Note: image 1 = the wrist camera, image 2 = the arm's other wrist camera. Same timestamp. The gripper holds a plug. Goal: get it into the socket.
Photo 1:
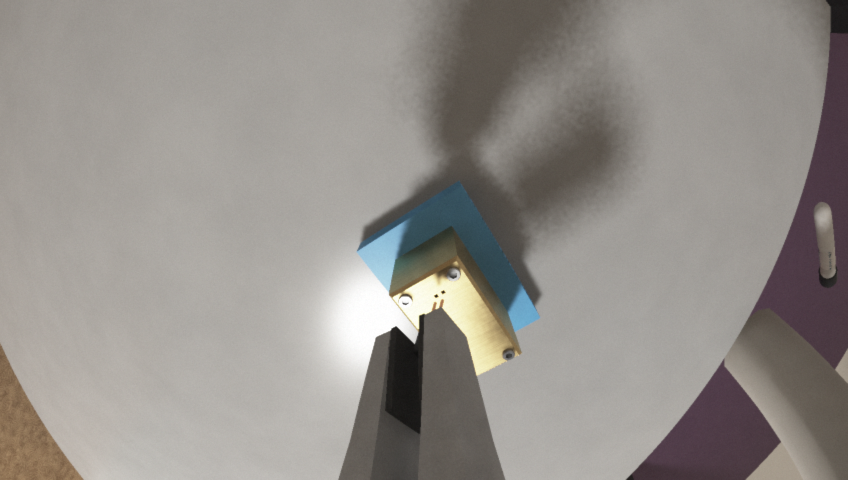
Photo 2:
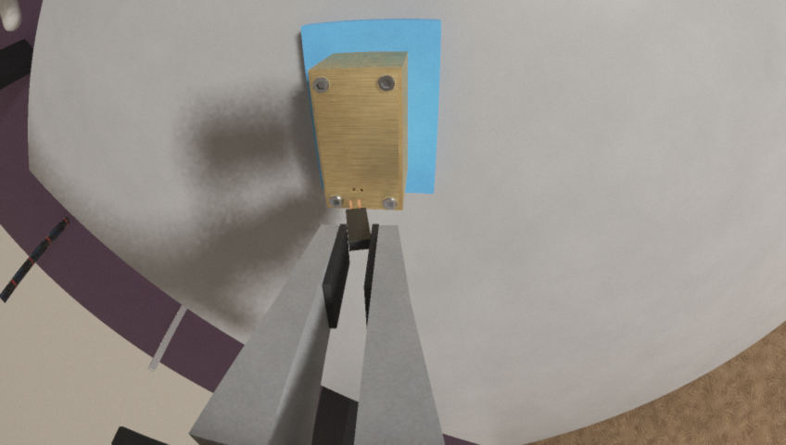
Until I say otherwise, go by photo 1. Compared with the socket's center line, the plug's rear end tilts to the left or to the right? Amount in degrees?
Can't tell exactly from this view: probably between 15° left and 13° right. A closer look or another angle would help.
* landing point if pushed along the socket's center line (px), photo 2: (357, 191)
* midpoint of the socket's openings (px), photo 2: (357, 190)
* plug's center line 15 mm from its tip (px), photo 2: (357, 222)
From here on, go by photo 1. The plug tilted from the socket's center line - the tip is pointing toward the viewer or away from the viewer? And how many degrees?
Unclear from this view: somewhere between 27° toward and 6° away. A closer look or another angle would help.
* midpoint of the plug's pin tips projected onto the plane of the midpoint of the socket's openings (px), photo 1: (438, 292)
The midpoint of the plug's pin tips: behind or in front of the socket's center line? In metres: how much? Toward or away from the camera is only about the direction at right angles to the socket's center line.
in front, 0.0008 m
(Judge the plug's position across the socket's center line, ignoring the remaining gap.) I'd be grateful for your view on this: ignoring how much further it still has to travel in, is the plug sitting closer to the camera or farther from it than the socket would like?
closer
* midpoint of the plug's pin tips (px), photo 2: (354, 201)
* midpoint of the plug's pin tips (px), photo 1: (439, 301)
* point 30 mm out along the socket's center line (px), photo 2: (342, 235)
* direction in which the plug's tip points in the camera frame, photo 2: [-0.16, -0.60, 0.79]
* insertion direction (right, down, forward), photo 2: [0.10, -0.64, 0.77]
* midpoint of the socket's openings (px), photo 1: (439, 294)
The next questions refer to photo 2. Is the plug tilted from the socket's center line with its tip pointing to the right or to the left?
left
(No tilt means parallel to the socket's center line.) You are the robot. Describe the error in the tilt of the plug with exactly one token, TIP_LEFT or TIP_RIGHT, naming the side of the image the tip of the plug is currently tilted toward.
TIP_LEFT
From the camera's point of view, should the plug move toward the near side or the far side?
Toward the near side.
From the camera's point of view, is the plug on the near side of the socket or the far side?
The far side.
